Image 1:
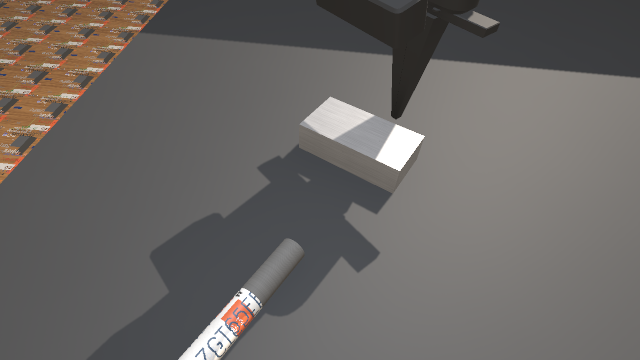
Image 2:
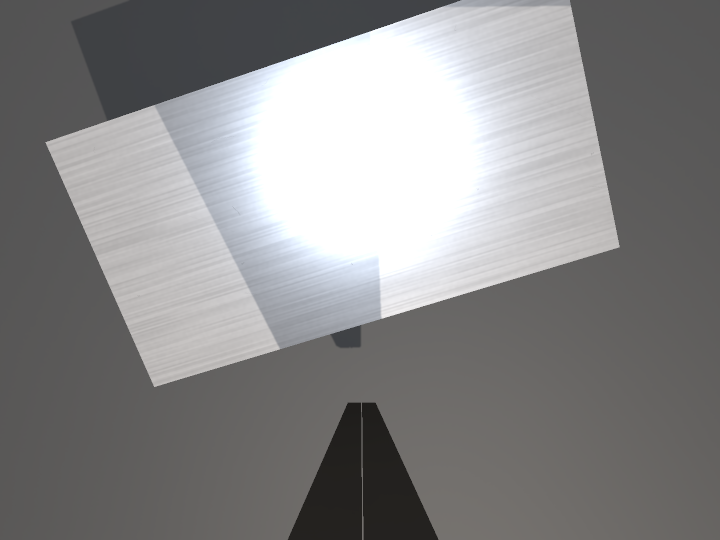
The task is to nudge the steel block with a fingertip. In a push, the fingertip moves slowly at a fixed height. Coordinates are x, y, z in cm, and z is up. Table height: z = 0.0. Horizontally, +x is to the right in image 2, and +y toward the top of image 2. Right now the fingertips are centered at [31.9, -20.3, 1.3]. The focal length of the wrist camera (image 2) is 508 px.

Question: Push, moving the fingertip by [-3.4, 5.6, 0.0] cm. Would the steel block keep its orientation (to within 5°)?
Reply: No.
